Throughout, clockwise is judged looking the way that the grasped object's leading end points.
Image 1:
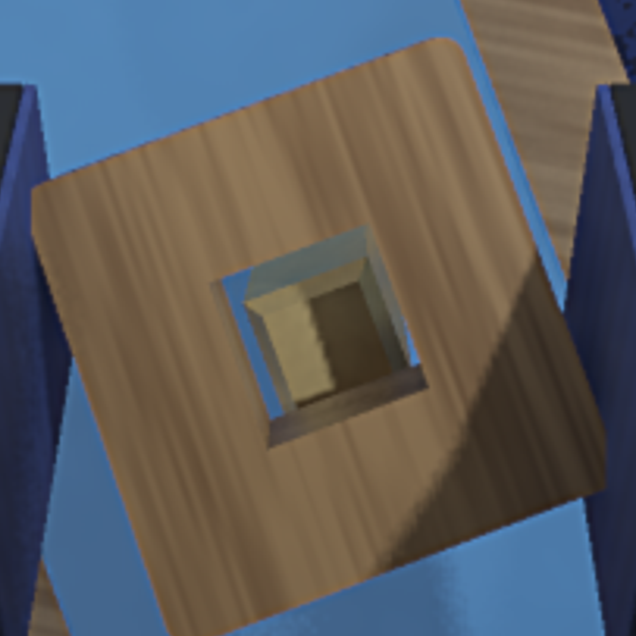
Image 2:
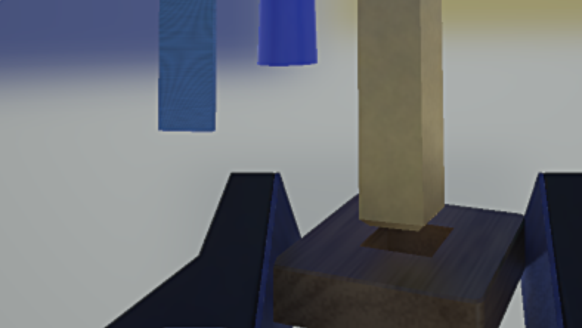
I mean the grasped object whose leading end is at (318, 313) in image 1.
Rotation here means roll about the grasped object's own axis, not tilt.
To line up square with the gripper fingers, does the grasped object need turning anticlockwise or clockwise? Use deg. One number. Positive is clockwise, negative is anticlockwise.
20
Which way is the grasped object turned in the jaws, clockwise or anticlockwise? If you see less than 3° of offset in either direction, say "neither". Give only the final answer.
Anticlockwise
